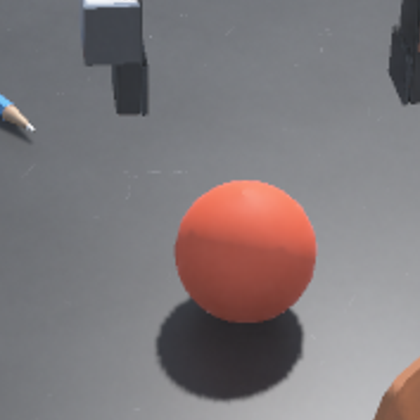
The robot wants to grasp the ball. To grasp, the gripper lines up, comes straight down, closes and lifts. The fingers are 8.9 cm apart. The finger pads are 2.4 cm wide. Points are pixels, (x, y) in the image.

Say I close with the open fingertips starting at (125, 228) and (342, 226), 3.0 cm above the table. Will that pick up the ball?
Yes
